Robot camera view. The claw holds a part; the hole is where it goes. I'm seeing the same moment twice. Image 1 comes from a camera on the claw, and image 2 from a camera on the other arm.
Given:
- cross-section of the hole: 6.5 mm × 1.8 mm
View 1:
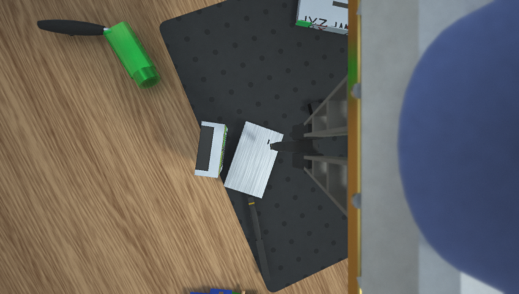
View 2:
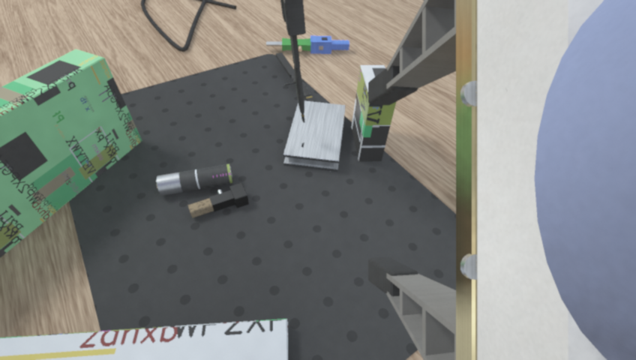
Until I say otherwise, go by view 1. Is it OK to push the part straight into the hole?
Not yet. Swing the part's back end 6 deg left, pivoting on its tip. Roll it 23 deg clockwise, as seen from its back end. Shift the part 1.1 mm right and 4.6 mm toward the top of the picture. Then push it straight in.
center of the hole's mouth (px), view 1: (268, 141)
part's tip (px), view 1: (270, 146)
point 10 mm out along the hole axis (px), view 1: (270, 141)
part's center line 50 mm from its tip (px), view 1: (288, 146)
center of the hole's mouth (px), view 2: (302, 145)
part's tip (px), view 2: (303, 121)
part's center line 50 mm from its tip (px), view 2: (296, 60)
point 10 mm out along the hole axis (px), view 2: (302, 135)
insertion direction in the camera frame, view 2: [-0.04, 0.67, 0.74]
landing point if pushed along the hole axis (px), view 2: (303, 141)
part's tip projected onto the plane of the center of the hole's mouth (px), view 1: (267, 146)
